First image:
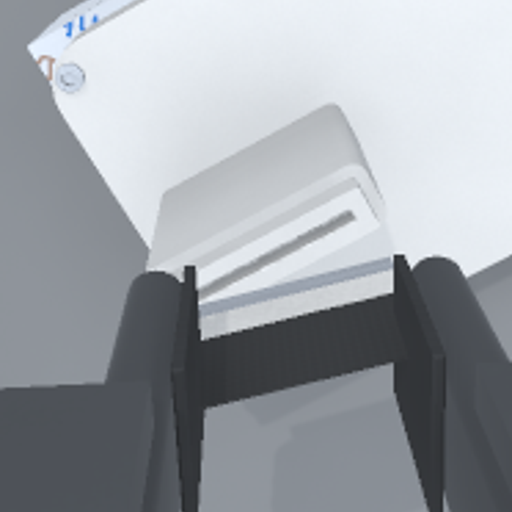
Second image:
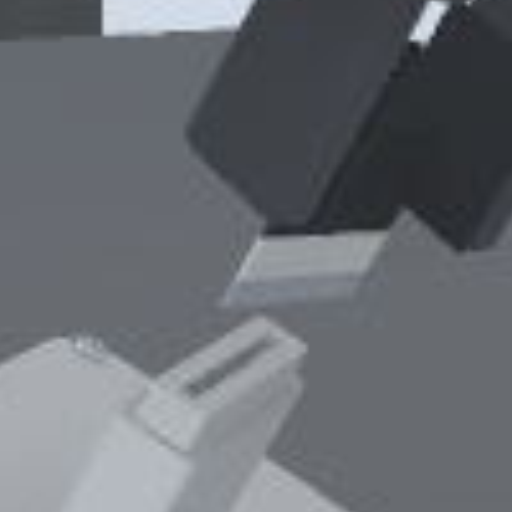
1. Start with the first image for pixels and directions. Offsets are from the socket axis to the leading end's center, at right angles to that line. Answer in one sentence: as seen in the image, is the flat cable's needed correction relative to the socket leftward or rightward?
Its needed correction is leftward.

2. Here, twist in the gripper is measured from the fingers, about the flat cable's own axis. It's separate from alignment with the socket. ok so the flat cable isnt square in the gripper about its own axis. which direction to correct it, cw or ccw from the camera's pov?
cw

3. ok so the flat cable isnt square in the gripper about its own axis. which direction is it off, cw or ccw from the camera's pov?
ccw

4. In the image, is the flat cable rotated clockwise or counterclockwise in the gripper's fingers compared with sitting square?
counterclockwise

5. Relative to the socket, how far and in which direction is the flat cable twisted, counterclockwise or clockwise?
It's twisted 14° clockwise.
